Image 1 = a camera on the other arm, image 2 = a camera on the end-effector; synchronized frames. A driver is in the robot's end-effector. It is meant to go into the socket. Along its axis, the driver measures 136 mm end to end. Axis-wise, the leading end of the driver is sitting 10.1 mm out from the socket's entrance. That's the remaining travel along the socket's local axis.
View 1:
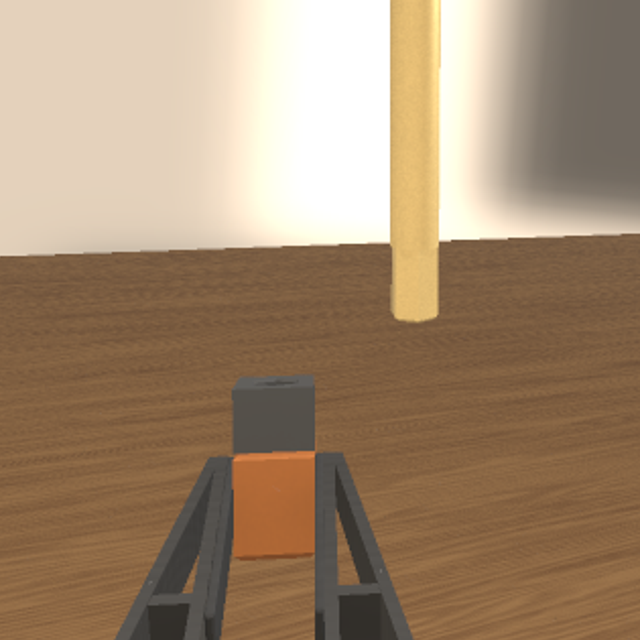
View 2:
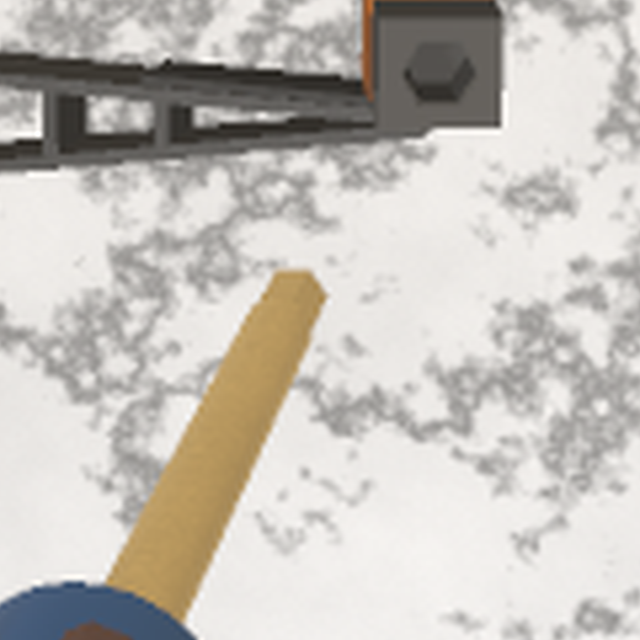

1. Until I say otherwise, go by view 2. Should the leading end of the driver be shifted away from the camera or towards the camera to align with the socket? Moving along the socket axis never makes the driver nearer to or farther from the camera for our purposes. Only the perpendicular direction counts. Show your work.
View 2: leading end at (295, 294), socket at (440, 74)
View 1: leading end at (414, 316), socket at (275, 381)
Let g be the gap along the axis, d the offset away from view 2's camera, and s the offset to the right in view 2
s ≈ -19.2 mm
In view 2 it looks 15.2 mm out along the axis: 0.27 g + 0.95 d + 0.13 s = 15.2
In view 1 it looks 7.9 mm out along the axis: 0.99 g + 0.03 d + 0.14 s = 7.9
Solving: g = 10.2 mm, d = 15.7 mm
=> Towards
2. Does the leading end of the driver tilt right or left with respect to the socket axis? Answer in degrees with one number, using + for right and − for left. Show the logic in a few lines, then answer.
Leading end at (295, 294)
50 mm back along its center line: (191, 507)
If it were straight, that would be at (322, 505)
The difference has a component of 129.1 px left
At about 12.4 px/mm, that's 129.1 / 12.4 = 10.4 mm
Its tail end leans asin(10.4 / 50) = 12° that way, so its leading end points right
=> 12
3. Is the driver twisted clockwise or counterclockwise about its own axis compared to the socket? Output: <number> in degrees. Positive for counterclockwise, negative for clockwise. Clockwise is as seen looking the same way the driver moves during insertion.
5
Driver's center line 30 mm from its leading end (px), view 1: (415, 97)
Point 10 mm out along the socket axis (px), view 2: (450, 100)
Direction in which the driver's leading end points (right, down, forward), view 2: [0.20, -0.29, 0.93]
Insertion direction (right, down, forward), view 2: [-0.01, -0.29, 0.96]
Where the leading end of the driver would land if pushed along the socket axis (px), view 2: (291, 261)
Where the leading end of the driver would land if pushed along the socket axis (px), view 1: (416, 392)
